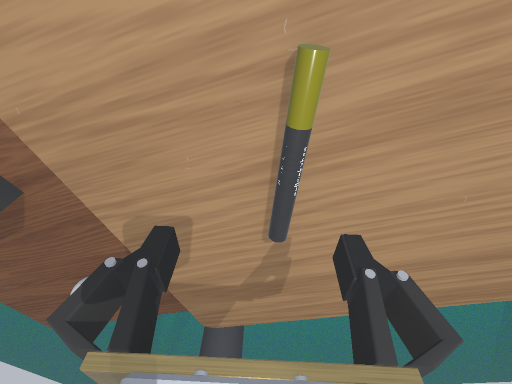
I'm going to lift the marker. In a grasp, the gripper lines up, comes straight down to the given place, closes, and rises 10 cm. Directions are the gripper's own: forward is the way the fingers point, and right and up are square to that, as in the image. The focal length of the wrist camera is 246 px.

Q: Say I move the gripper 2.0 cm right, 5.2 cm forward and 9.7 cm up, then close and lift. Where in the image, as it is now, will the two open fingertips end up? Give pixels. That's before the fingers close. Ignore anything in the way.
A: [212, 30] and [399, 37]

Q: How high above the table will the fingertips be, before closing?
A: 0.4 cm

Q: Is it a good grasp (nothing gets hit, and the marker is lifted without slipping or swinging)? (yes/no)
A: yes
